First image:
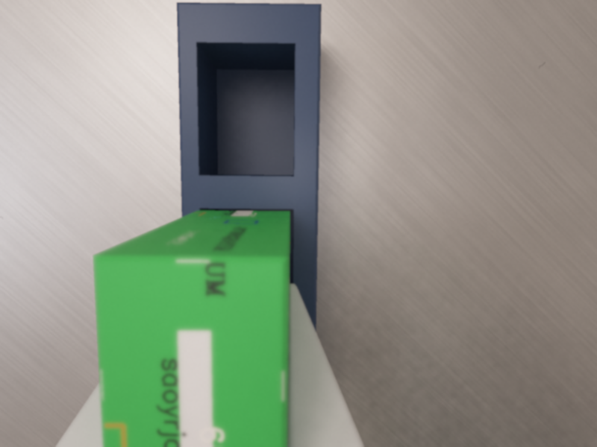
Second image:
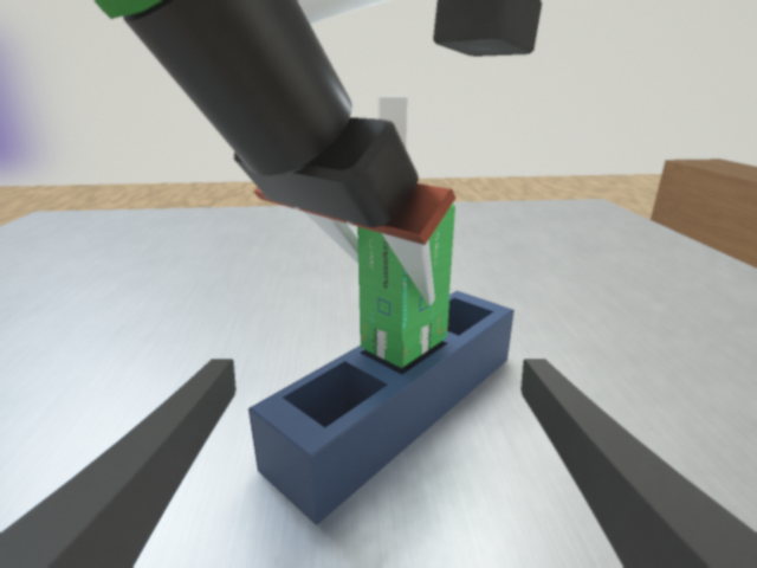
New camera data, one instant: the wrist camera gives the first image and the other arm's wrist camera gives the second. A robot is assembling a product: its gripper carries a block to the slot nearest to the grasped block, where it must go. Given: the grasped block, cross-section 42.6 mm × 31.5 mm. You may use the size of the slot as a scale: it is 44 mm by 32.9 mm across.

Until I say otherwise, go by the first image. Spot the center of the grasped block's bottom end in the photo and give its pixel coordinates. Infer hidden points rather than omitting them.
x=244, y=271
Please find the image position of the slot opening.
x=246, y=270
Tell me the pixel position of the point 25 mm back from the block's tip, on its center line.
x=235, y=290
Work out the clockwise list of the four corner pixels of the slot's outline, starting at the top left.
x=199, y=208, x=293, y=209, x=292, y=330, x=201, y=329
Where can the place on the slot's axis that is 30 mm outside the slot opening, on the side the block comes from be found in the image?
x=236, y=293
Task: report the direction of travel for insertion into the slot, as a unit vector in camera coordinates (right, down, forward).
[0.00, -0.13, 0.99]
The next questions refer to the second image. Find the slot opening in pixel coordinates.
x=404, y=347
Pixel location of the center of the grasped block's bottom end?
x=404, y=343
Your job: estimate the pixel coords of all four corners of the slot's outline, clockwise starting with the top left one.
x=359, y=352, x=406, y=325, x=448, y=343, x=402, y=375
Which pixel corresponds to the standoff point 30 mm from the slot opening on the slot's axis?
x=405, y=302
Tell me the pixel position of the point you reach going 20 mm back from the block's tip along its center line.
x=404, y=313
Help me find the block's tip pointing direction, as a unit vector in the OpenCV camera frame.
[0.00, 0.91, 0.41]
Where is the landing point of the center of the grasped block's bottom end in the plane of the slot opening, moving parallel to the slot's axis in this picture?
x=404, y=347
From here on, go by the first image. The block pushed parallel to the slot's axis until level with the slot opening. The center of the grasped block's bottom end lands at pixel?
x=245, y=269
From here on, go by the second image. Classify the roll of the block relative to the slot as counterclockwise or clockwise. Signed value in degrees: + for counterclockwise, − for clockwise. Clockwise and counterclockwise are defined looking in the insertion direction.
0.0
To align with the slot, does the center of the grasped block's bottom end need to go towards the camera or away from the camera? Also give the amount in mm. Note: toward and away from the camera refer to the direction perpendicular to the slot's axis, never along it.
0.6 mm towards
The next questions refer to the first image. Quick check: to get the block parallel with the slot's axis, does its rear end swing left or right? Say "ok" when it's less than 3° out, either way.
ok
